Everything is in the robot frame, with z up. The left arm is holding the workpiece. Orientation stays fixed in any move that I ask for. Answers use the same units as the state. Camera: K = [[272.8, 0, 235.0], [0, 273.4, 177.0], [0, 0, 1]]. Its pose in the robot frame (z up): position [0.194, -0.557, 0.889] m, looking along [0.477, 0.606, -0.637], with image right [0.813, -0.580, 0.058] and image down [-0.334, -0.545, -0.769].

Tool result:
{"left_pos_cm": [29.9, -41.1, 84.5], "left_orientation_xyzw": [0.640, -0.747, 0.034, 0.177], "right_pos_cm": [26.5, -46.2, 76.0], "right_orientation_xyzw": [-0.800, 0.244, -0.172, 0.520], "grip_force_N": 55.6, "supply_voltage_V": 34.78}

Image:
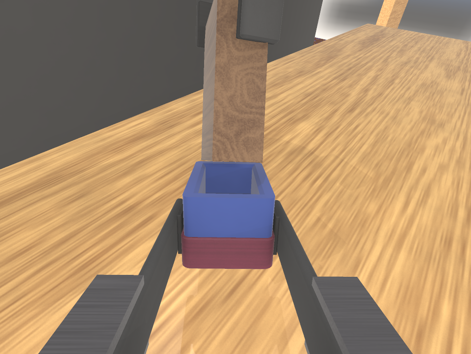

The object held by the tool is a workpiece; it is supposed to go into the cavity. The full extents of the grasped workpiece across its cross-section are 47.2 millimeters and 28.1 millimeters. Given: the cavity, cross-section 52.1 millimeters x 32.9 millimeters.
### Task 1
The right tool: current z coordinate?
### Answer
76.0
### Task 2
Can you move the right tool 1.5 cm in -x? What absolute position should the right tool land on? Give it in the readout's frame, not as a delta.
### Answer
[25.0, -46.2, 76.0]
